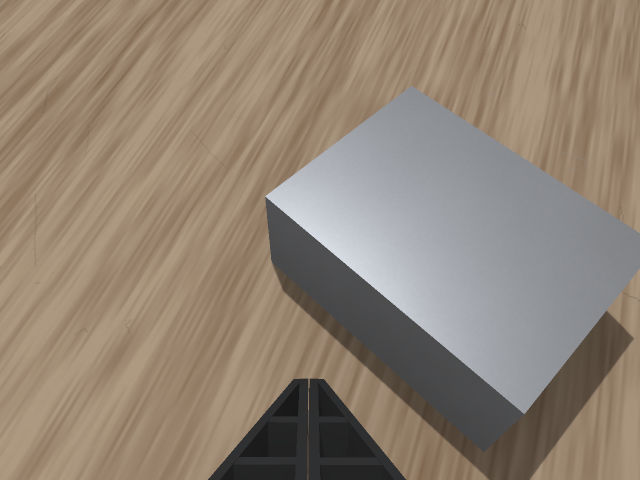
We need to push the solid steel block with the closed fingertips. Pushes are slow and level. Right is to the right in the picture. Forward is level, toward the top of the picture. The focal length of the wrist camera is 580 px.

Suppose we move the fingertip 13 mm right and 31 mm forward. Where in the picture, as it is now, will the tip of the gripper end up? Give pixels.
(363, 269)

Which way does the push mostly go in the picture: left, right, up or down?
up

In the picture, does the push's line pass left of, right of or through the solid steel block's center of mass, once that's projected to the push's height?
Left of it

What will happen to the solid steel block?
It slides, and turns clockwise by about 20° (seen from above).
